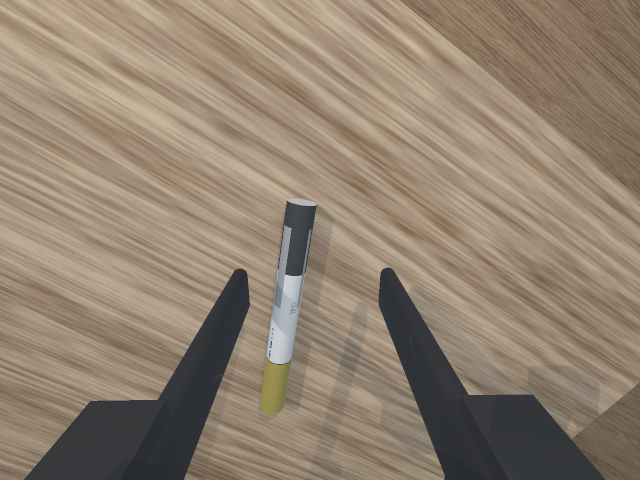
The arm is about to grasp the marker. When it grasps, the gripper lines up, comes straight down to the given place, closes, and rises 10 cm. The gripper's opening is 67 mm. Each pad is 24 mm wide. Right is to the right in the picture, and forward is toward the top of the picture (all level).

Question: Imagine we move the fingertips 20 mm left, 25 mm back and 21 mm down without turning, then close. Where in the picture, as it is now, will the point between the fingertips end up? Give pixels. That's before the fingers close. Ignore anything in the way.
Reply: (281, 308)

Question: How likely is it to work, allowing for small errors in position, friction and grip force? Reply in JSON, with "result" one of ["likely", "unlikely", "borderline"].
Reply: {"result": "likely"}
